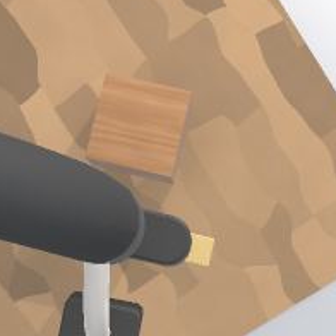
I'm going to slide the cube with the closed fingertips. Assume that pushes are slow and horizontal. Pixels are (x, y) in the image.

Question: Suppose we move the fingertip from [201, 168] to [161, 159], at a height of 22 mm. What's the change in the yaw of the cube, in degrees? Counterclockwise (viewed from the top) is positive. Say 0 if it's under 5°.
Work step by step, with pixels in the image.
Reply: In the image, it goes mostly left.
The center of mass is at [140, 129].
The push's line passes below the center of mass.
Pushing left, below the center of mass, turns it clockwise.
Answer: -13
